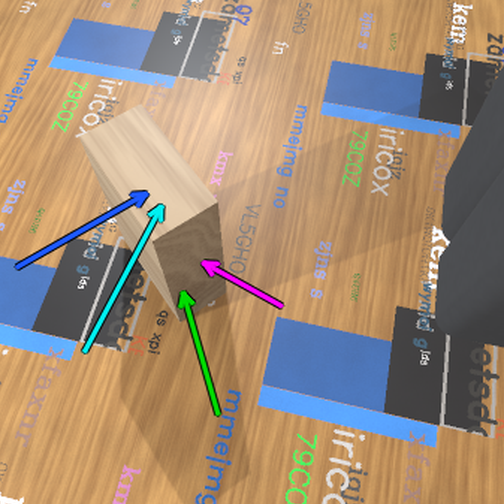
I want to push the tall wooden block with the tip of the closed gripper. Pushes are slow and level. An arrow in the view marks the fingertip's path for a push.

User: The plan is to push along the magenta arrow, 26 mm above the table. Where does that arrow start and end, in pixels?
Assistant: From (281, 305) to (204, 263)

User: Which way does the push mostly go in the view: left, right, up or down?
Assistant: left

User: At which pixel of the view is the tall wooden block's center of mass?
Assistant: (162, 224)

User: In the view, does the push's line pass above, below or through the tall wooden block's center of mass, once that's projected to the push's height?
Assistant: Through it

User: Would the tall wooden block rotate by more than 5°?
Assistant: No
